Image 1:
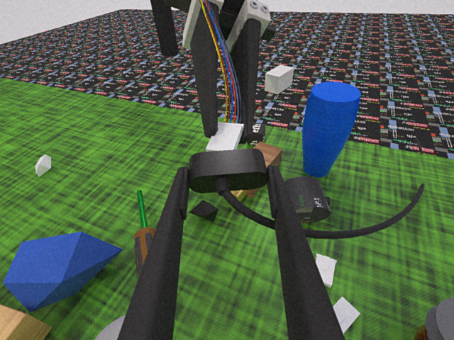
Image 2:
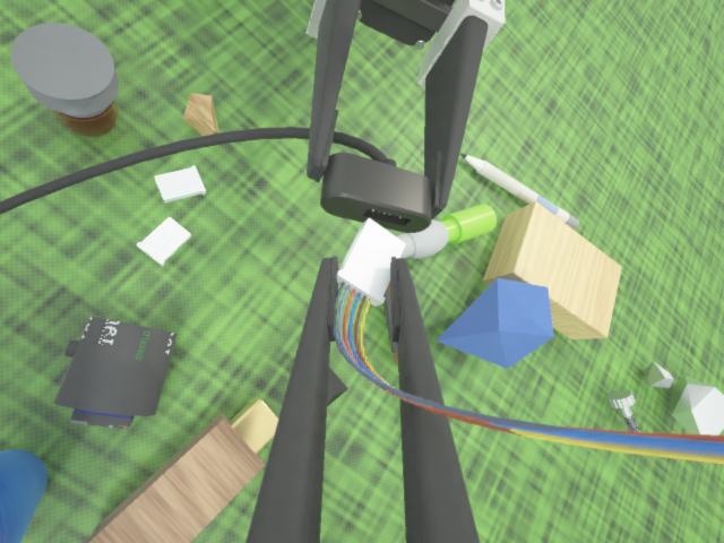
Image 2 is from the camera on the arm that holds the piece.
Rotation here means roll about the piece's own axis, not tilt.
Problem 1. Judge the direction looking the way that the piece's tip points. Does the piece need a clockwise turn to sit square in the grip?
no
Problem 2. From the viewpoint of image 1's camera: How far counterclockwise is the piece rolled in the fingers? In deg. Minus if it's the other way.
29
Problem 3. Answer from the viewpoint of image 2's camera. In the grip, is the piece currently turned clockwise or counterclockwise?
clockwise
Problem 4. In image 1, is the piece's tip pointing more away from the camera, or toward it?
toward
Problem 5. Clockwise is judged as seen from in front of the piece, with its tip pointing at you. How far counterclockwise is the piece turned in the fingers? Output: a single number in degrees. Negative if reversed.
29
